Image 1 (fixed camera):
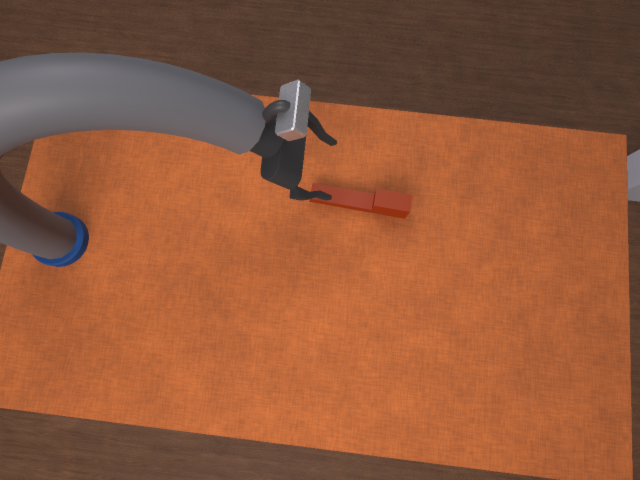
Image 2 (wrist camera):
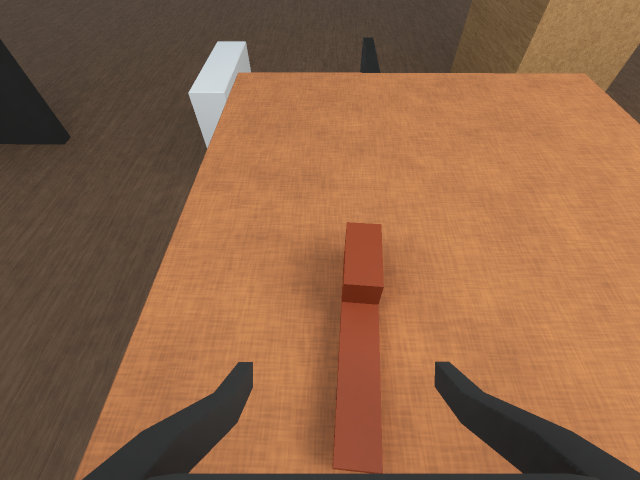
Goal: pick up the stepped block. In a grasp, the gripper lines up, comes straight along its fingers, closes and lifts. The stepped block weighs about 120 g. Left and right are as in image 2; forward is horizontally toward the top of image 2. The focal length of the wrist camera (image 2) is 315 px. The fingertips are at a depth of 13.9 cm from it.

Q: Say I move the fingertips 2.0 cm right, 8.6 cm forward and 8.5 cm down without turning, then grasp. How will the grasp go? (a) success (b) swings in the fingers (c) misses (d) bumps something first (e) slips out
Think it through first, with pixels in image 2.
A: Open fingertips: [309, 294] and [407, 293]
Their height above the table: 0.9 cm
Way in: clear.
The fingers overlap it by 2.8 cm from their tips.
Width at the pads: 2.9 cm
Once gripped, the pads press on it head-on.
Weight: about 120 g
Center of mass: [359, 309]
The pads can hold that.
Answer: a

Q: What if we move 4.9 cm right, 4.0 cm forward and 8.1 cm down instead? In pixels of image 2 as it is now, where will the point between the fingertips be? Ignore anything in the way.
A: [403, 348]

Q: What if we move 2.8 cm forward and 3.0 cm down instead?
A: [338, 337]

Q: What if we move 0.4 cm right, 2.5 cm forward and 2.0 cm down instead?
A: [348, 336]

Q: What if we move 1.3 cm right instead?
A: [373, 374]

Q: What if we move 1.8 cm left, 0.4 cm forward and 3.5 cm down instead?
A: [306, 385]

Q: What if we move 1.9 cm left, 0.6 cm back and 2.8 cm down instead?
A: [302, 402]

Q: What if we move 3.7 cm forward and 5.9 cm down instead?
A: [336, 340]

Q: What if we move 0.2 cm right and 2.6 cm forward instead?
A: [345, 318]
